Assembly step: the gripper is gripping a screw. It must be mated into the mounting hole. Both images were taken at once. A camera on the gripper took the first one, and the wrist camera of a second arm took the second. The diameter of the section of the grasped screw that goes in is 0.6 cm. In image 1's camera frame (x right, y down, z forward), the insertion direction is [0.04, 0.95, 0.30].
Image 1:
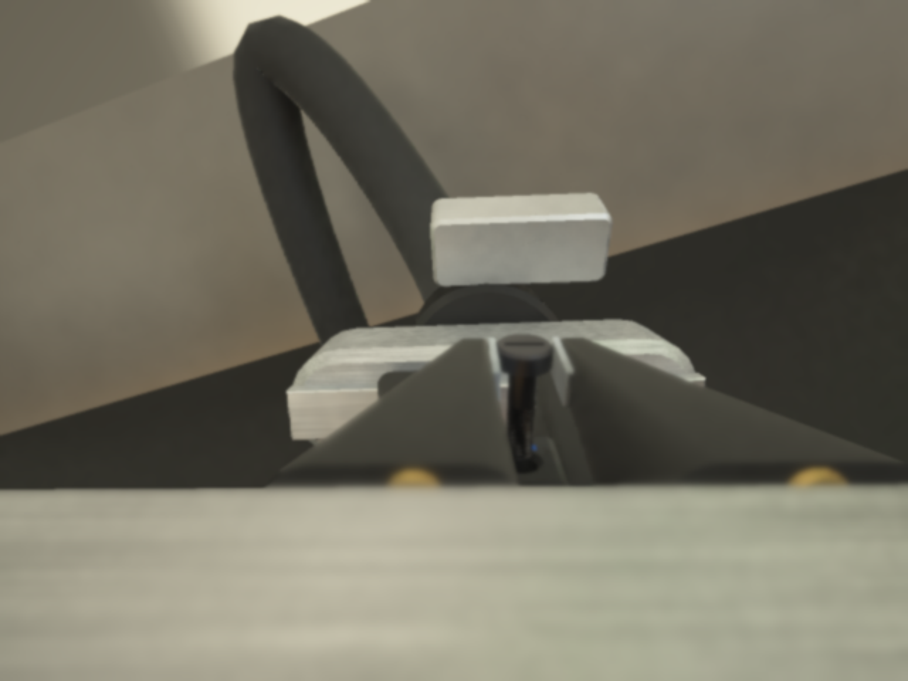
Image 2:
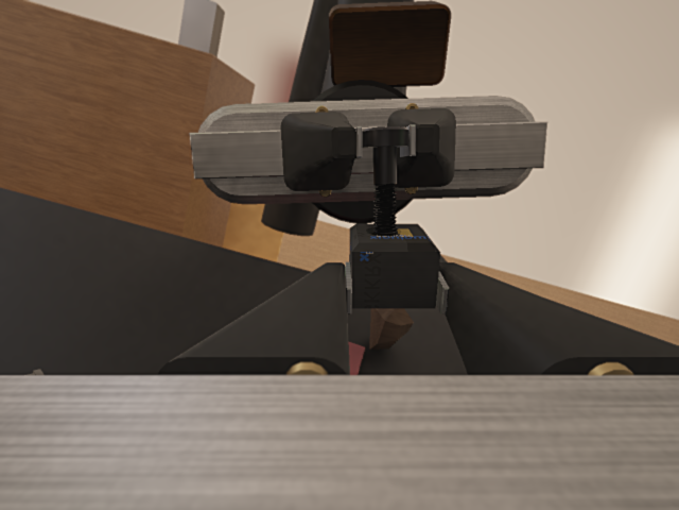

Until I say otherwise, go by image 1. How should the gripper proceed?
Tilt the screw's rear end 2.5° left and 6.3° away from the camera, pivoting on its tip. Shift the screw 3.1 mm toward the camera. Then slide it straight in.
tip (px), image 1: (518, 452)
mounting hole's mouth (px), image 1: (520, 461)
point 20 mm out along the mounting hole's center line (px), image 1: (521, 371)
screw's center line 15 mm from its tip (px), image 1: (521, 390)
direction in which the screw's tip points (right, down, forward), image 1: [0.01, 0.92, 0.40]
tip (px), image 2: (385, 232)
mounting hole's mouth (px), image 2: (383, 231)
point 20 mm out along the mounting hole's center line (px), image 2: (386, 152)
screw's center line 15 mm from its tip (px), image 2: (385, 172)
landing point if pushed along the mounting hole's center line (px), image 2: (385, 234)
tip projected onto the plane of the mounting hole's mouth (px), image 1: (518, 454)
